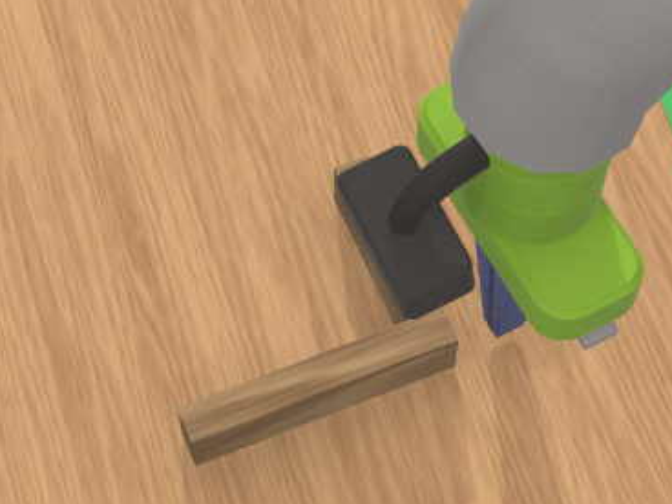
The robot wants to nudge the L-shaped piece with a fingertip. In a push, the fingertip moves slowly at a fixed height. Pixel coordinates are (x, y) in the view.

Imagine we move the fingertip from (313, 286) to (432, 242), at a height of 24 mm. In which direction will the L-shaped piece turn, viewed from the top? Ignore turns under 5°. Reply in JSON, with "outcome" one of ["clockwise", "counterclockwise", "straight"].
{"outcome": "clockwise"}
